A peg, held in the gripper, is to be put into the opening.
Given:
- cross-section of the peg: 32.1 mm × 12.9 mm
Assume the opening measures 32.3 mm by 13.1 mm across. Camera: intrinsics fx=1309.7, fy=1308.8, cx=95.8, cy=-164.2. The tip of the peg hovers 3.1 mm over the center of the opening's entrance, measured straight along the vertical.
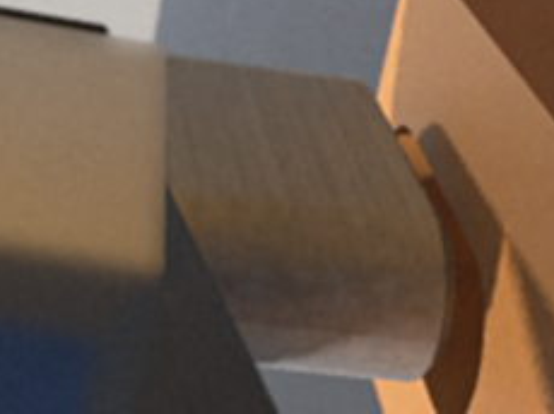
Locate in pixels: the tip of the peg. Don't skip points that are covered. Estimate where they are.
(392, 215)
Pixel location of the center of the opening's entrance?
(421, 259)
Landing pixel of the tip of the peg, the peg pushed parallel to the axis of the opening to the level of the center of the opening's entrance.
(430, 221)
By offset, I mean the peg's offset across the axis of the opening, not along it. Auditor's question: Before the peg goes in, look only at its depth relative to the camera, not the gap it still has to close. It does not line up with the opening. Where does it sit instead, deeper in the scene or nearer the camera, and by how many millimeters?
Nearer the camera, 1.6 mm
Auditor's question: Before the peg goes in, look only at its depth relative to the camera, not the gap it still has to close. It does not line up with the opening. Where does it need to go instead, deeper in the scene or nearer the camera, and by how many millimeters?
Deeper in the scene, 1.6 mm
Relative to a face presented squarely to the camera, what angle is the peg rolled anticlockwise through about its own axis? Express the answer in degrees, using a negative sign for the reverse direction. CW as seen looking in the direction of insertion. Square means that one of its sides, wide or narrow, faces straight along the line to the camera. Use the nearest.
-30
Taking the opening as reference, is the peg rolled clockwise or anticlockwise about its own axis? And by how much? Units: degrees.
3 degrees clockwise
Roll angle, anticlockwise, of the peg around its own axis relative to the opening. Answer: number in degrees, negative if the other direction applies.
-3
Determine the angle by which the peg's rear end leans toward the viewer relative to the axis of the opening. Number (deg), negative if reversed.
3
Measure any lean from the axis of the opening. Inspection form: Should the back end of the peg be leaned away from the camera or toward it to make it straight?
The back end should be leaned 3° away from the camera.
